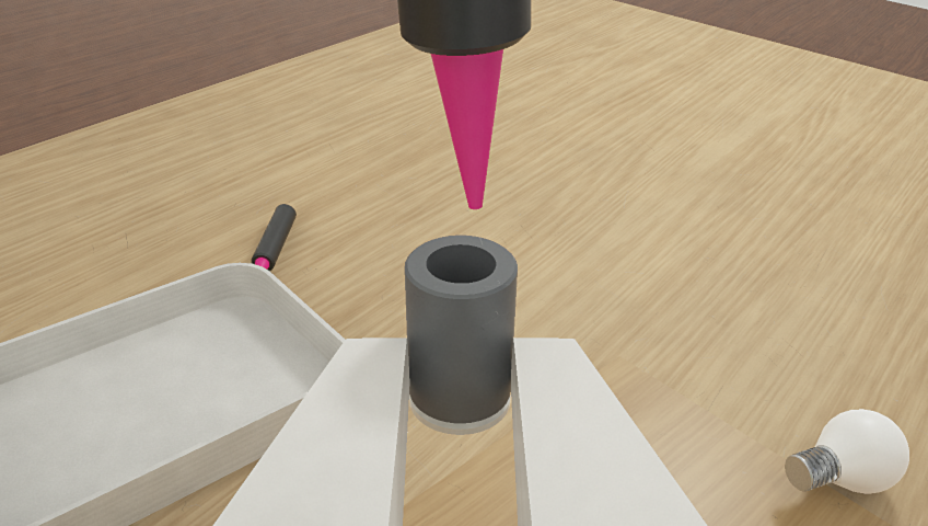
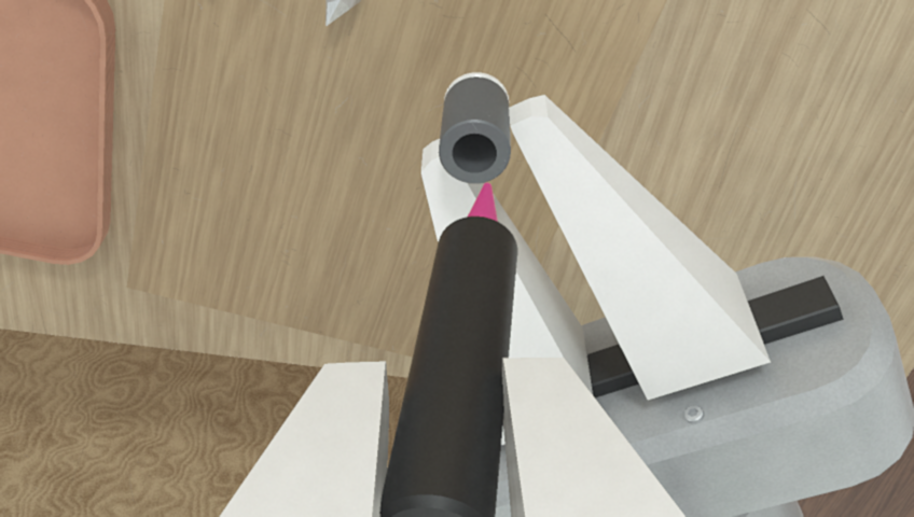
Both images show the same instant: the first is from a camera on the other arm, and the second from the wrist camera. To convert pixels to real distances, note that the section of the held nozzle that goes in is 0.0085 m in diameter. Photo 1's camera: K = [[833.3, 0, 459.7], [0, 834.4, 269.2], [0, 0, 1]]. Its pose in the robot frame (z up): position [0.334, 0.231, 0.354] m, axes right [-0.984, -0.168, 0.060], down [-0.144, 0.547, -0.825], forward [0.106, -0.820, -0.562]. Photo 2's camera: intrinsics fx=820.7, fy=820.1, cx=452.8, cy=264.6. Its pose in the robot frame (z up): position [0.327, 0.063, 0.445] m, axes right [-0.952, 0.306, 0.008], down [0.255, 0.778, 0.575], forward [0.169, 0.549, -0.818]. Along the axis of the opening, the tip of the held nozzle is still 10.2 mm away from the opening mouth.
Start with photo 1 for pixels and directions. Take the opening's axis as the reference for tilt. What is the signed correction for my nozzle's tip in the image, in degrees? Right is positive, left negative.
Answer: -4°

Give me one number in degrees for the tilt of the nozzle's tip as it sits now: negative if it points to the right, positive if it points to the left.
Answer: -4°

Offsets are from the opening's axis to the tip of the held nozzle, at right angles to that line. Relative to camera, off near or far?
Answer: Near

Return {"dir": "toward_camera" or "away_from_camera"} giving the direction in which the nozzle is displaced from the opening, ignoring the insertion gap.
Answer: {"dir": "toward_camera"}

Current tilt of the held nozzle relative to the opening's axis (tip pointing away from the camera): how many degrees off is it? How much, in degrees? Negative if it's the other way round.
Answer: -2

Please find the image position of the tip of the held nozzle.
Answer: (475, 206)

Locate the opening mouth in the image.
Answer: (461, 263)

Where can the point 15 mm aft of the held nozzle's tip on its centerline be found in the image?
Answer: (469, 88)

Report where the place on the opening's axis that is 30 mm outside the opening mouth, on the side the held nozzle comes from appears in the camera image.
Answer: (463, 40)

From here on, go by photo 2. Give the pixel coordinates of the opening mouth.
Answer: (474, 153)

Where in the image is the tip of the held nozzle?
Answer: (487, 186)

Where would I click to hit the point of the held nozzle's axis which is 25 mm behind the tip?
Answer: (476, 260)

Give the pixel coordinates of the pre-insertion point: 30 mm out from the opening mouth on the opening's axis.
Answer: (471, 234)

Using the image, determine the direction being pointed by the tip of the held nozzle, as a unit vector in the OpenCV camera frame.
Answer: [0.11, -0.59, 0.80]

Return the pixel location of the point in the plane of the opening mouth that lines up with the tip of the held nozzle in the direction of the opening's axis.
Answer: (487, 161)

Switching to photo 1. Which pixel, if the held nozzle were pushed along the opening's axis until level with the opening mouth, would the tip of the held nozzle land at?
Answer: (474, 275)

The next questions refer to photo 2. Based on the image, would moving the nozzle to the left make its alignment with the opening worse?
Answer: No

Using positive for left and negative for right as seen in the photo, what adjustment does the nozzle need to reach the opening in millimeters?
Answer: +2.8 mm
